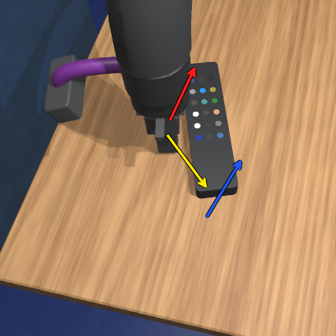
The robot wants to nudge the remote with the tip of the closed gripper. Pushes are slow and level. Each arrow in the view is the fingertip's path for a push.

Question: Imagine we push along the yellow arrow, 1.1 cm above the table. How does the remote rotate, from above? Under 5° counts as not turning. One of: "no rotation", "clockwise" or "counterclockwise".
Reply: counterclockwise

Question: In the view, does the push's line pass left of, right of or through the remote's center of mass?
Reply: Left of it

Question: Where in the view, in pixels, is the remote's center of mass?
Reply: (207, 126)

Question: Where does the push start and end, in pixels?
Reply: From (167, 135) to (205, 186)
